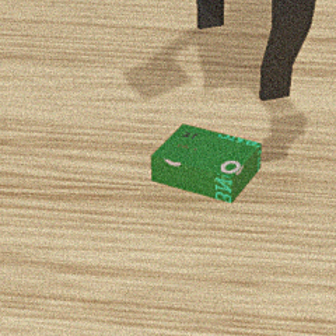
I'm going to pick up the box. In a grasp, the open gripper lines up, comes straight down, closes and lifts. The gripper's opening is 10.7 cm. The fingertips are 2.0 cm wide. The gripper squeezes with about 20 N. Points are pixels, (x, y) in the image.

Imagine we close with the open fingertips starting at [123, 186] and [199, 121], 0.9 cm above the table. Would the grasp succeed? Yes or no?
Yes
